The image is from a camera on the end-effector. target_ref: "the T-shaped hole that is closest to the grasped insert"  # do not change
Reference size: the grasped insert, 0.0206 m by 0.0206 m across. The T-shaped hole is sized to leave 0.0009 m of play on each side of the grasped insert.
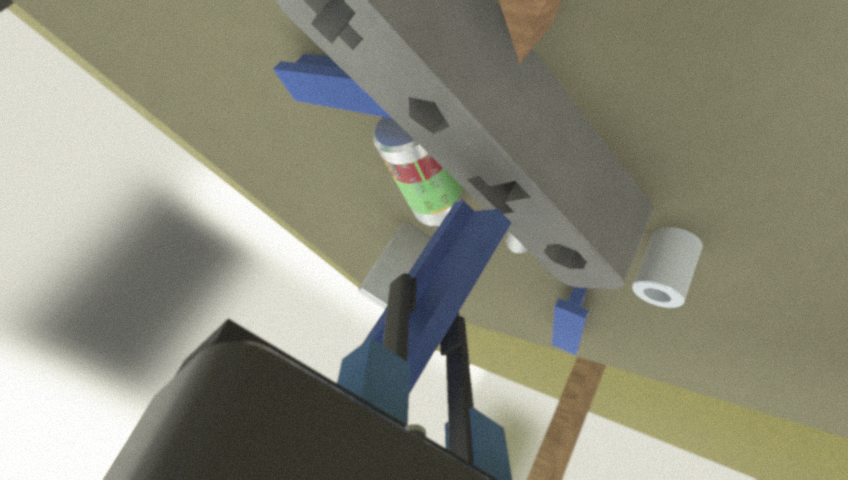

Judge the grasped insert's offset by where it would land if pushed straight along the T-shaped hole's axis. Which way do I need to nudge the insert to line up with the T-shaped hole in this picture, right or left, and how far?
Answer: Right, 1 mm

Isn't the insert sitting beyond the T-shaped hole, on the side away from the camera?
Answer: Yes

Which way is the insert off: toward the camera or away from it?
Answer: Away from the camera, 1 mm.

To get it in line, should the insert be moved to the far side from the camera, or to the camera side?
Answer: To the camera side, 1 mm.

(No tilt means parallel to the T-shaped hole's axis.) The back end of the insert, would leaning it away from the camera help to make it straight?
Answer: No

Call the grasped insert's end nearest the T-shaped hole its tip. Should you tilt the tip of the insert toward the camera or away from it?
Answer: away

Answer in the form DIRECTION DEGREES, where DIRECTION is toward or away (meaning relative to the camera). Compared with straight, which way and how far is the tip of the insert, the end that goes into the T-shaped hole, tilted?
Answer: toward 4

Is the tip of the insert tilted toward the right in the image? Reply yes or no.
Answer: yes

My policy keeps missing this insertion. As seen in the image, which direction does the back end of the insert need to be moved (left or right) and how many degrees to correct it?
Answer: Right, 2 degrees
